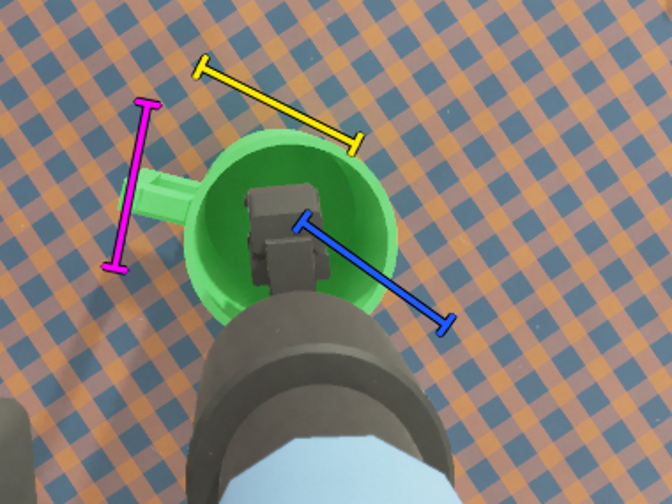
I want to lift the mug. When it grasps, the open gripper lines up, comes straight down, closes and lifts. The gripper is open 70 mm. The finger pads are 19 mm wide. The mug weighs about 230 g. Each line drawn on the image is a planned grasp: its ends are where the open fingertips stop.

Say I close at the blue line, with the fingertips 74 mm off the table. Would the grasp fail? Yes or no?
No
